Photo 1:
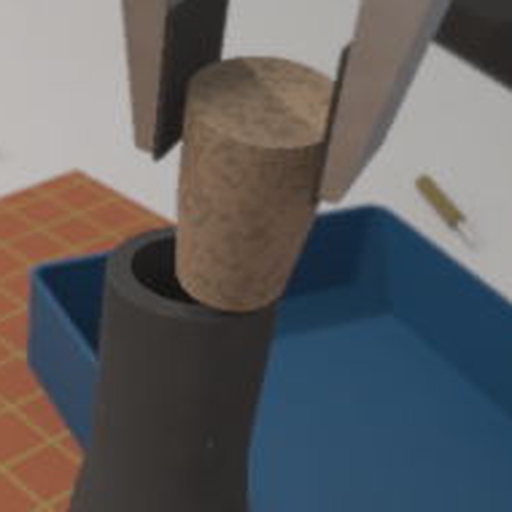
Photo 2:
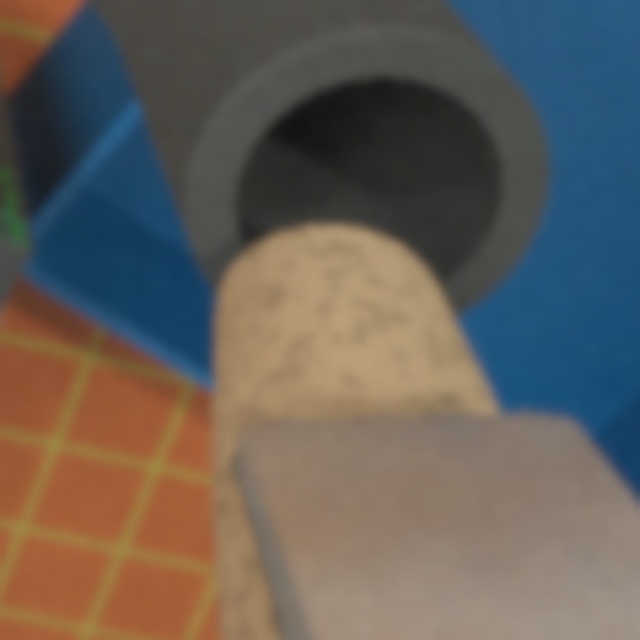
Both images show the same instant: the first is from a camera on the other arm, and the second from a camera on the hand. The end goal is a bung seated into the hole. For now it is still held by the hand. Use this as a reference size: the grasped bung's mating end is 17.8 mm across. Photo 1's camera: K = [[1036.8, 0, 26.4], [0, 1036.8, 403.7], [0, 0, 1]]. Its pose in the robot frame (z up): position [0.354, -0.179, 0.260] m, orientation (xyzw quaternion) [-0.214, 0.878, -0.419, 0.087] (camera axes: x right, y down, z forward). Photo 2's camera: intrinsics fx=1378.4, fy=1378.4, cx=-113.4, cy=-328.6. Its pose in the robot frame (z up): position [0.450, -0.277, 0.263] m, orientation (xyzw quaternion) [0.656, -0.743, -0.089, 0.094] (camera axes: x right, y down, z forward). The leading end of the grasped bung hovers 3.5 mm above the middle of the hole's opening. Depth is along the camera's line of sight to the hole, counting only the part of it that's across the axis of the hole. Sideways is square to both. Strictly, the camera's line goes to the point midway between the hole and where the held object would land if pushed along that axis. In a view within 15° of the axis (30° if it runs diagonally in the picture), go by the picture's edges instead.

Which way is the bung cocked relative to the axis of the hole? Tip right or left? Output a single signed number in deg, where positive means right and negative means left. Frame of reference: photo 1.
-1

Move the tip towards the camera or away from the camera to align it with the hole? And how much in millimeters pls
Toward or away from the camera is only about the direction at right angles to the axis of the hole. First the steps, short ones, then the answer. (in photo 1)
Photo 1: tip at [230, 273], hole at [195, 269]
Photo 2: tip at [328, 314], hole at [369, 196]
Let g be the gap along the axis, d the offset away from photo 1's camera, and s the offset to the right in photo 1
s ≈ 4.9 mm
In photo 1 it looks 0.0 mm out along the axis: 0.86 g + 0.52 d - 0.01 s = 0.0
In photo 2 it looks -6.3 mm across the axis (right is positive): 0.99 d - 0.17 s = -6.3
Solving: g = 3.4 mm, d = -5.5 mm
Answer: 5.5 mm away

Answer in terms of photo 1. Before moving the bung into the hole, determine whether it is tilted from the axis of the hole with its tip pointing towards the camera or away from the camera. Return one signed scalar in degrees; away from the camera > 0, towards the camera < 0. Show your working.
If it were straight, the bung would be seen about 59° from end-on
It's seen about 49° from end-on
Its back end leans 59 - 49 = 10° towards the camera, so its tip points away from the camera
Answer: +10

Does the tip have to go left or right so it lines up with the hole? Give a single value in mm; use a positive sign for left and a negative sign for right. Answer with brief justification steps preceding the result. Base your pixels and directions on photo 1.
Tip at [230, 273], hole at [195, 269]
Gap along the axis ≈ 3.5 mm
Pushed straight in, it lands at [226, 294]
Its miss has a component of 35.4 px right
Scale that way ≈ 7.19 px/mm
Offset = 35.4 / 7.19 = 4.9 mm
Answer: +4.9
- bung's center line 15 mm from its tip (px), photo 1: [249, 183]
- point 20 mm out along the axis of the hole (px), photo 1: [214, 138]
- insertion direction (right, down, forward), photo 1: [-0.03, 0.77, 0.63]
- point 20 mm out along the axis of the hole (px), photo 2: [501, 425]
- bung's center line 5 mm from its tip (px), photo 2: [341, 374]
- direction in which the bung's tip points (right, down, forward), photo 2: [0.13, -0.33, 0.93]
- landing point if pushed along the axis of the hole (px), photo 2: [311, 279]
